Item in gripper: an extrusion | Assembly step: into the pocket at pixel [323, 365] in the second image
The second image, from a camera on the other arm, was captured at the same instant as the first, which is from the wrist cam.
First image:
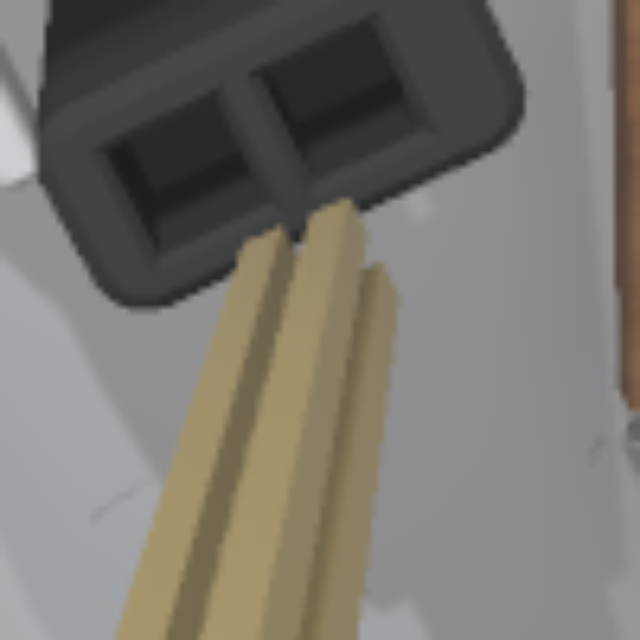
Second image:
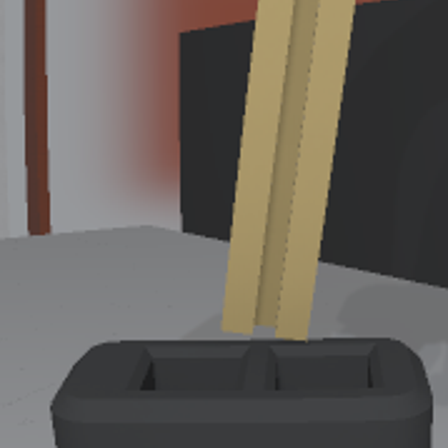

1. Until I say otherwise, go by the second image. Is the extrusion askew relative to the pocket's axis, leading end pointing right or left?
Left

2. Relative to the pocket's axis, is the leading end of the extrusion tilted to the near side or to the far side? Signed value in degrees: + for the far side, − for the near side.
4

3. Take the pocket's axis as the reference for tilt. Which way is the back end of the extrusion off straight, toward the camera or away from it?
Toward the camera, by 4°.

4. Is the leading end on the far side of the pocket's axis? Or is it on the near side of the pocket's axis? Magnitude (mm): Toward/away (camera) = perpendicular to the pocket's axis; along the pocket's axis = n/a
12.1 mm to the far side

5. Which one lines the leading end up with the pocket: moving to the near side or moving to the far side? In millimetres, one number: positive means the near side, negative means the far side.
12.1

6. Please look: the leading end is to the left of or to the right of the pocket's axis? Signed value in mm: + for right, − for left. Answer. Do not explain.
-6.5

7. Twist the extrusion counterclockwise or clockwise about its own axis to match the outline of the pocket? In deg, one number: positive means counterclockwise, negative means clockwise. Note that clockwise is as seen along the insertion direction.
0
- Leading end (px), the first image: (322, 270)
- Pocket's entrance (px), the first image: (187, 181)
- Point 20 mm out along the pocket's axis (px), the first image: (197, 257)
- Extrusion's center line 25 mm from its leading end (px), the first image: (297, 379)
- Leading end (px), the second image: (265, 318)
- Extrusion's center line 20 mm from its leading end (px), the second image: (285, 158)
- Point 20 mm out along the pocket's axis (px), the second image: (320, 185)
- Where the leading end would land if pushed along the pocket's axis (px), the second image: (265, 328)
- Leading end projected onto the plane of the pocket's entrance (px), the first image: (320, 265)

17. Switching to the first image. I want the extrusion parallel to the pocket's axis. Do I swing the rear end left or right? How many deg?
9 degrees right

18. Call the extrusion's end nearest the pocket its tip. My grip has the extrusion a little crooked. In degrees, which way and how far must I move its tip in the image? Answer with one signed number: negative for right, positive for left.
9°
